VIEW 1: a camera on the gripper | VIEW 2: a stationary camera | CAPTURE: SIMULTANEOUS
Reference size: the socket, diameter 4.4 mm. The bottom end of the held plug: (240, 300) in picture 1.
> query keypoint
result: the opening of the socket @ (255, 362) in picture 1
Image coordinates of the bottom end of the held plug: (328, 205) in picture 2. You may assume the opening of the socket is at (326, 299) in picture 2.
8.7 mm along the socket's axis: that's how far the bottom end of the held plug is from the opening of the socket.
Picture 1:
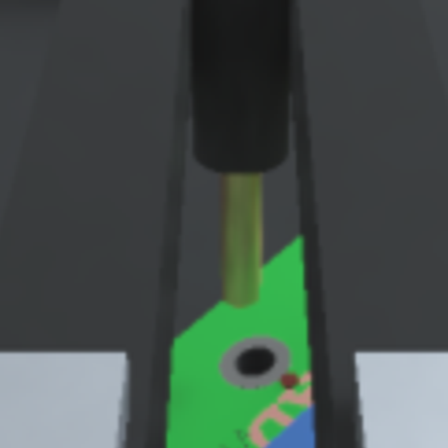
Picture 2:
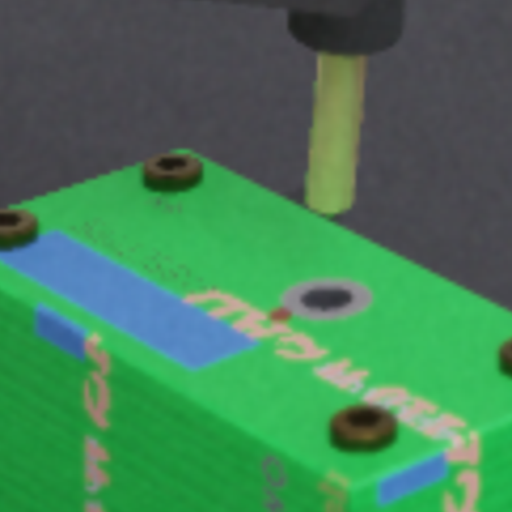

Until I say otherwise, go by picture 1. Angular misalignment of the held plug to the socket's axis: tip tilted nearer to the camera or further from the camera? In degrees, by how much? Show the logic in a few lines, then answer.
If it were straight, the held plug would be seen about 49° from end-on
It's seen about 54° from end-on
Its upper end leans 54 - 49 = 5° further from the camera, so its tip points nearer to the camera
=> 5° nearer
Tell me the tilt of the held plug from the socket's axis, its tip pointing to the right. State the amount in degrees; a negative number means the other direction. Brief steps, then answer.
Tip at (240, 300)
30 mm back along its center line: (240, 41)
If it were straight, that would be at (187, 60)
The difference has a component of 56.9 px to the right
At about 10.61 px/mm, that's 56.9 / 10.61 = 5.4 mm
Its upper end leans asin(5.4 / 30) = 10° that way, so its tip points to the left
=> -10
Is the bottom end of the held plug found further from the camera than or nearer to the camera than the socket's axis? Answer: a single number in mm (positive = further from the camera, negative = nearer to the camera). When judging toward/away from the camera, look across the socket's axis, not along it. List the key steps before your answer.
Picture 1: tip at (240, 300), socket at (255, 362)
Picture 2: tip at (328, 205), socket at (326, 299)
Let g be the gap along the axis, d the offset away from picture 1's camera, and s the offset to the right in picture 1
s ≈ -0.1 mm
In picture 1 it looks 6.4 mm out along the axis: 0.73 g + 0.69 d = 6.4
In picture 2 it looks 0.2 mm across the axis (right is positive): 1.0 d + 0.01 s = 0.2
Solving: g = 8.6 mm, d = 0.2 mm
=> 0.2
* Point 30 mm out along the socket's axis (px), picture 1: (204, 136)
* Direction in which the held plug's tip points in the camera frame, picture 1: [0.00, 0.91, 0.41]
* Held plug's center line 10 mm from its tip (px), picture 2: (338, 106)
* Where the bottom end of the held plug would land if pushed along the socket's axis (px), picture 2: (328, 298)
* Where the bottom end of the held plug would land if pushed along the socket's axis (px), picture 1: (254, 361)
